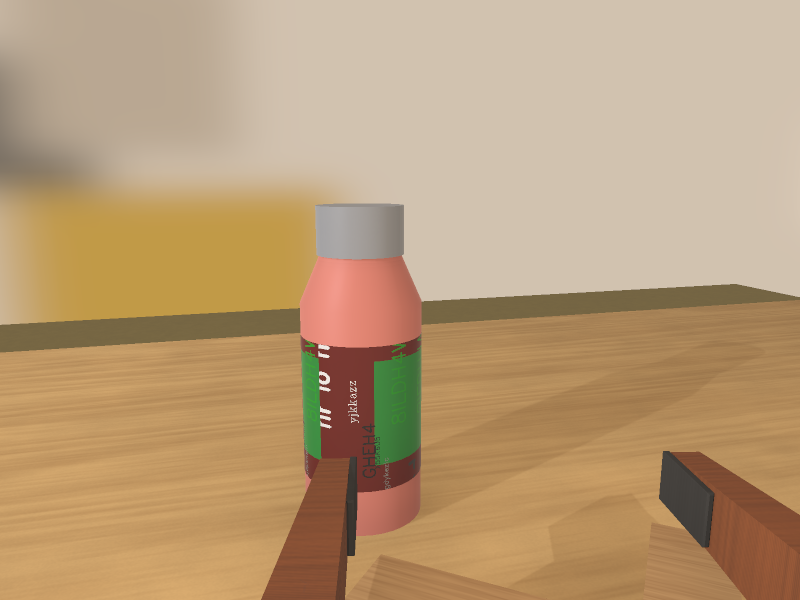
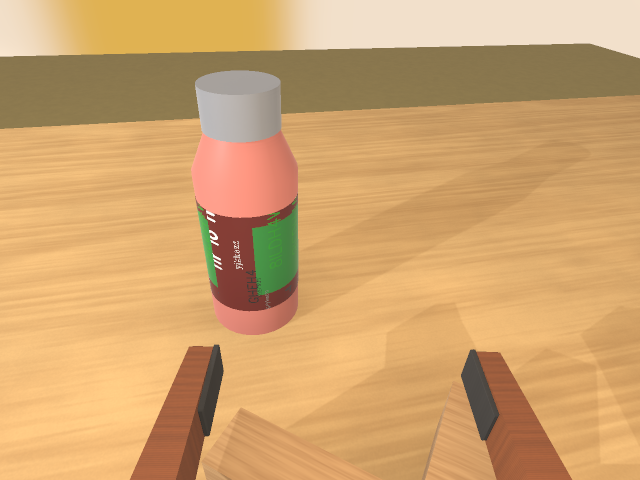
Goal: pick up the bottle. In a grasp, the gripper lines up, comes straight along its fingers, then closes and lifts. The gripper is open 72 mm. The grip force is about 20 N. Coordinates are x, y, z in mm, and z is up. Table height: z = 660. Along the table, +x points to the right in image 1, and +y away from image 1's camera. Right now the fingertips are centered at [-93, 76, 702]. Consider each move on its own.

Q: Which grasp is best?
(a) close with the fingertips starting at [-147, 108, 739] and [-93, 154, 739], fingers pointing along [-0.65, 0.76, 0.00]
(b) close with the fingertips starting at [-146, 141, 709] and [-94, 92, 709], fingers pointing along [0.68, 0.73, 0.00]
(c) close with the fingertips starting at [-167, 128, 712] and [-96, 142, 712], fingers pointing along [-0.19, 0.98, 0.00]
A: (c)

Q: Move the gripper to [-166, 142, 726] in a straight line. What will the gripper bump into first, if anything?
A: The bottle
